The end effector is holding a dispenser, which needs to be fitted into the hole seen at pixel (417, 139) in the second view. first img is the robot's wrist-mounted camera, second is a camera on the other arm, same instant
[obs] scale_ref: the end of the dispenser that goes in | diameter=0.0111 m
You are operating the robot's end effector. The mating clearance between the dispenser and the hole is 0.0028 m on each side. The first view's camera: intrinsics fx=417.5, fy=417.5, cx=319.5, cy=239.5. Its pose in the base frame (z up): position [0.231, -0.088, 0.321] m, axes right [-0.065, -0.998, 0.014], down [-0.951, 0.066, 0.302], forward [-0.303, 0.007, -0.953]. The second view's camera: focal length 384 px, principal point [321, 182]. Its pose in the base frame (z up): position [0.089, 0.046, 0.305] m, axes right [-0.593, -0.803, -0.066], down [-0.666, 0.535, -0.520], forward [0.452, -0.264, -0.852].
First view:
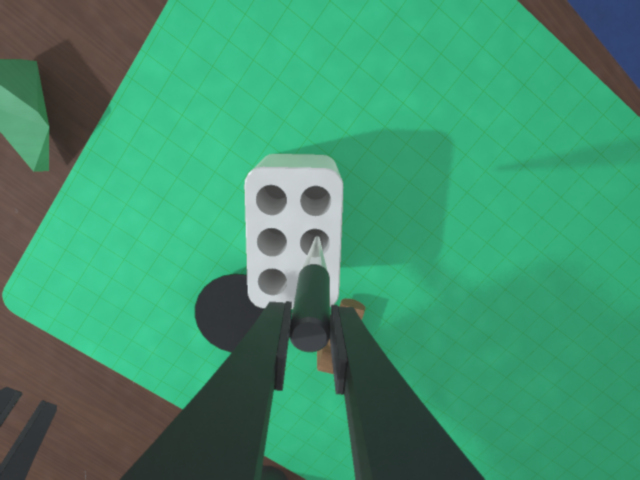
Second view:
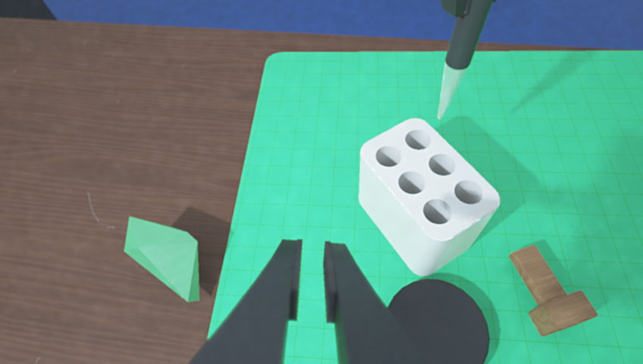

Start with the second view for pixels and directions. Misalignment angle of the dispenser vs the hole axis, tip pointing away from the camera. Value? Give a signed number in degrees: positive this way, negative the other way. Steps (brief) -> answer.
If it were straight, the dispenser would be seen about 42° from end-on
It's seen about 39° from end-on
Its tail end leans 42 - 39 = 3° nearer to the camera, so its tip points further from the camera
So: 3

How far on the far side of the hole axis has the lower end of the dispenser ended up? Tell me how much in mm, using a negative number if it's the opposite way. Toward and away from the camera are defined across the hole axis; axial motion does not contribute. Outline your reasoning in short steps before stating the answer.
The second view: tip at [439, 117], hole at [417, 139]
The first view: tip at [317, 238], hole at [315, 201]
Let g be the gap along the axis, d the offset away from the second view's camera, and s the offset to the right in the second view
s ≈ 9.2 mm
In the second view it looks 14.4 mm out along the axis: 0.62 g + 0.78 d - 0.02 s = 14.4
In the first view it looks 17.6 mm out along the axis: 0.21 g - 0.59 d + 0.78 s = 17.6
Solving: g = 31.6 mm, d = -6.4 mm
So: -6.4
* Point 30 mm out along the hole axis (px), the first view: [316, 214]
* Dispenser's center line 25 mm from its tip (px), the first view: [315, 259]
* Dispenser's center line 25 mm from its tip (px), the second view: [449, 87]
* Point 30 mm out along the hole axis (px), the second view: [425, 108]
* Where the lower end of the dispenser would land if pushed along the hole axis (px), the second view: [430, 150]
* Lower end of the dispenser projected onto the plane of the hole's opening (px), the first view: [316, 221]

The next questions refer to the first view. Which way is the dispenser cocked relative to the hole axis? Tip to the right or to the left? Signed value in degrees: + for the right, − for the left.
2

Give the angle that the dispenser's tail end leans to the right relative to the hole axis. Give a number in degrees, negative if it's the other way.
-2
